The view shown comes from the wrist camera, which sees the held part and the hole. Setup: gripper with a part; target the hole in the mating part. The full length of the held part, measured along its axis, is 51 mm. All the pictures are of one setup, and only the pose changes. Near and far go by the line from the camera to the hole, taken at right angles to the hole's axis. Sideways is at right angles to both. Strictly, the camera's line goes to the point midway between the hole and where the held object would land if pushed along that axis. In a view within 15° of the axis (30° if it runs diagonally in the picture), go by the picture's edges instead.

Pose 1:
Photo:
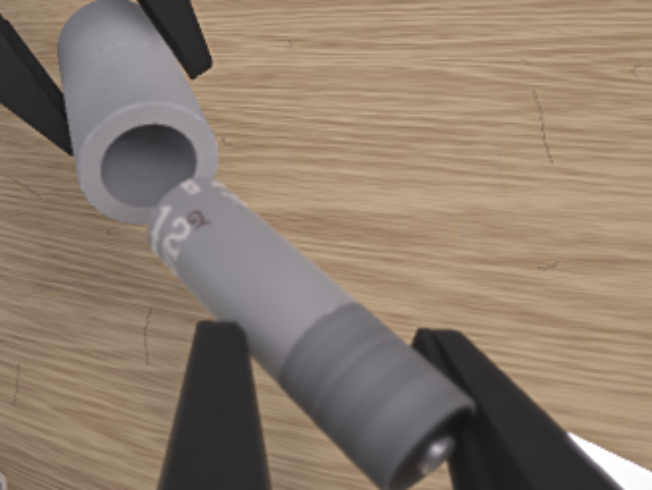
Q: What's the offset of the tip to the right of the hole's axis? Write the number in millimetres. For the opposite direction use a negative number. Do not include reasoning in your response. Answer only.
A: 3.1
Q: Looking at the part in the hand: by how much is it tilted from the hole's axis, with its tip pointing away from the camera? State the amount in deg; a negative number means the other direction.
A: -9
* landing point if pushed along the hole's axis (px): (159,142)

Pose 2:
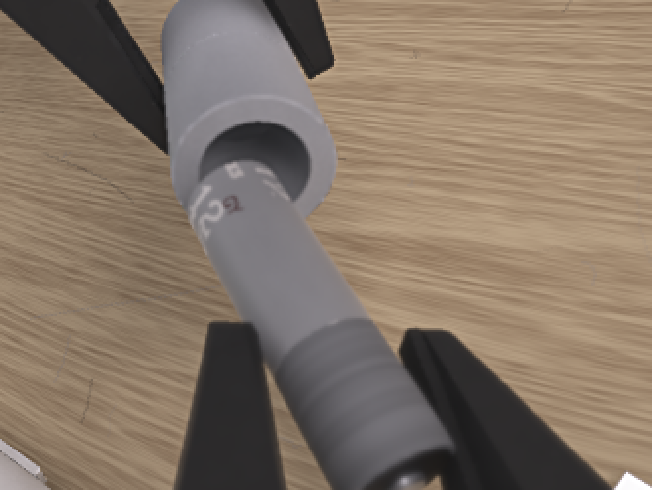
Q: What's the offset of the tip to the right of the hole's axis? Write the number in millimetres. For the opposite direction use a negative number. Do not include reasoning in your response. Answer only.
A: -4.3
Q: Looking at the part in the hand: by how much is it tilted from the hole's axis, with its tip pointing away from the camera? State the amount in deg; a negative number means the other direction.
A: -13
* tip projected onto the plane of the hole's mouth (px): (229,189)

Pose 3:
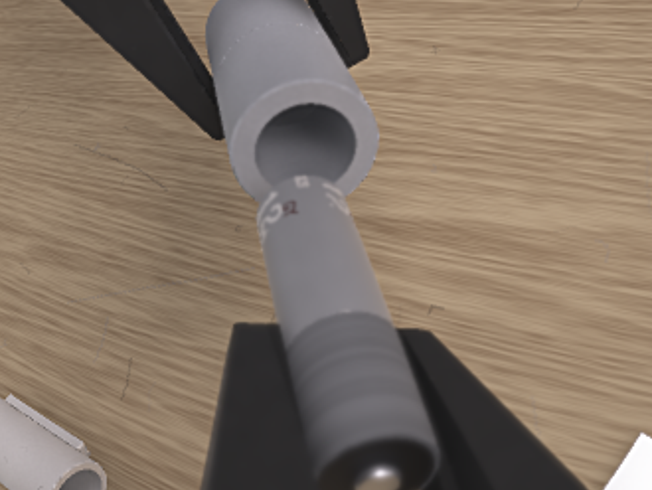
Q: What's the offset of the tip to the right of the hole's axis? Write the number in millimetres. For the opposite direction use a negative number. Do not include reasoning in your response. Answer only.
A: -4.0
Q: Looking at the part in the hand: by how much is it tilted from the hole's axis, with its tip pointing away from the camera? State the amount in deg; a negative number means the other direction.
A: 0
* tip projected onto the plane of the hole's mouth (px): (290,177)

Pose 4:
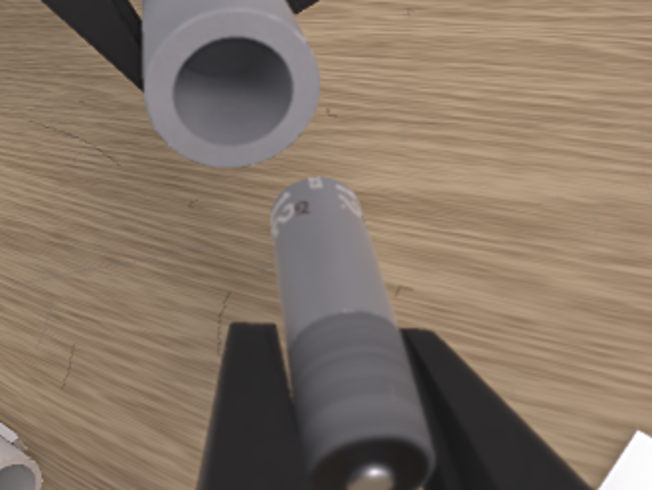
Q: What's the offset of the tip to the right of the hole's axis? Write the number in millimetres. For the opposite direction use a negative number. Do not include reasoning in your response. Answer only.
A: 6.1
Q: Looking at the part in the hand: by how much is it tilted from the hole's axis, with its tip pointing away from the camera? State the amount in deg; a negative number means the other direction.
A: 2
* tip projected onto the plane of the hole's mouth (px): (314,212)

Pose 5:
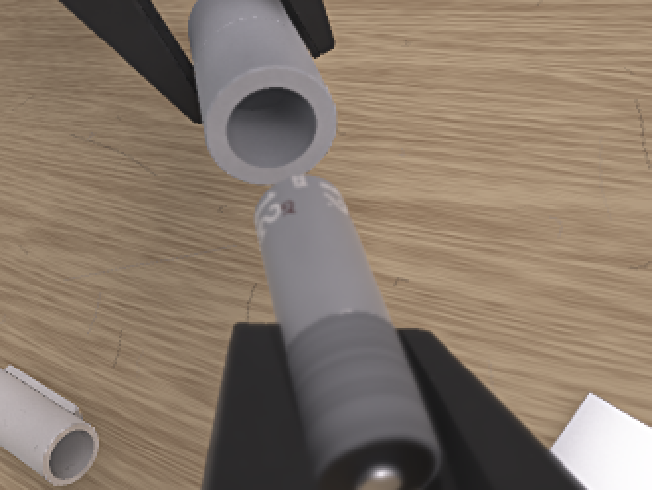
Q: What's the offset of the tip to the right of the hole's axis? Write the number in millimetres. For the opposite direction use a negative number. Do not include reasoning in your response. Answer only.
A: 0.0
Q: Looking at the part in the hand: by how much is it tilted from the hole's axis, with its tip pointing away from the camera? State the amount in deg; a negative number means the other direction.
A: 0
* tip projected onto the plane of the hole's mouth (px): (272,128)

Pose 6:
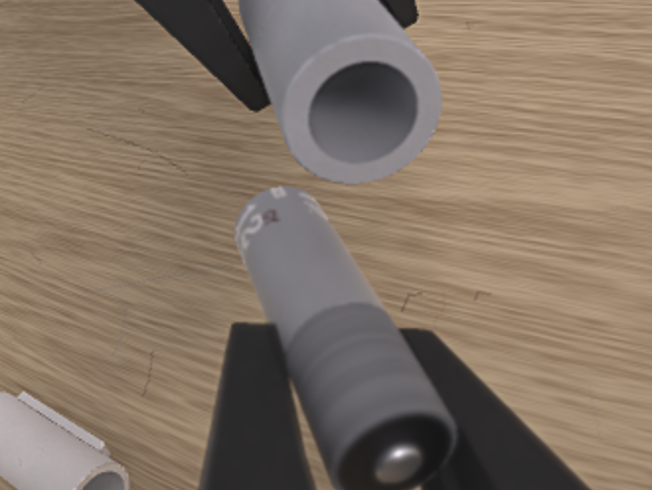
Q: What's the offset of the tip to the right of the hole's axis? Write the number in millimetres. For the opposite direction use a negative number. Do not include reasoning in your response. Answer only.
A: -18.4
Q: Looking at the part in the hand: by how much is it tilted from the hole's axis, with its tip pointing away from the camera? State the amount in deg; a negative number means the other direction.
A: 3
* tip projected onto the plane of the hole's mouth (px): (276,219)

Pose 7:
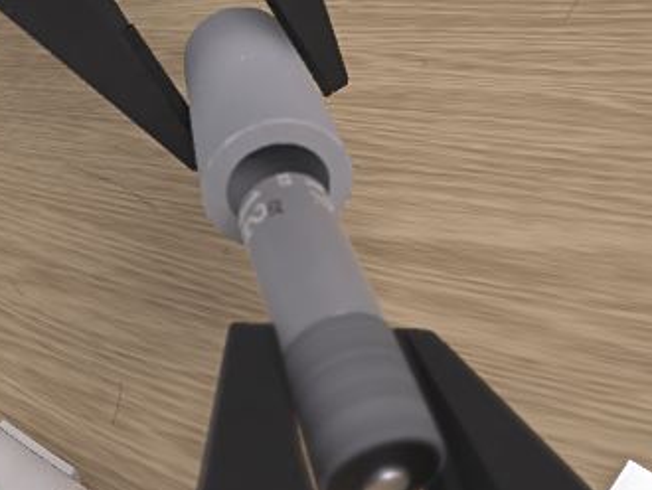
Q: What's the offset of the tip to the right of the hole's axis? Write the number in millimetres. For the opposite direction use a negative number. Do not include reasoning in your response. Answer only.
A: -0.2
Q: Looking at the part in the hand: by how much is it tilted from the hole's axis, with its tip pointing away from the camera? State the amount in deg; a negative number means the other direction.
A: -2
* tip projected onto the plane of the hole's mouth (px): (276,187)

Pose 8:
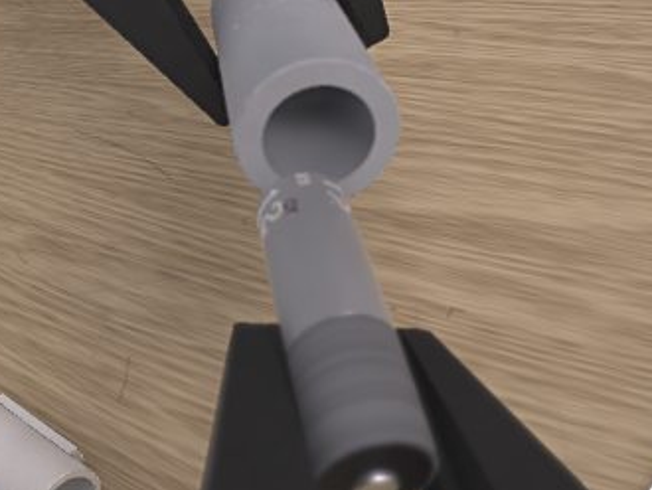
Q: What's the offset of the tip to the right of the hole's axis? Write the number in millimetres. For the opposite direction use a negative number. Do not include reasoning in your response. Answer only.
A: -5.8
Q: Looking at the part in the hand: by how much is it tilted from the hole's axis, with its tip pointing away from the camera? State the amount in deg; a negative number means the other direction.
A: -1
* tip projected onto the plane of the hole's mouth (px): (301,209)
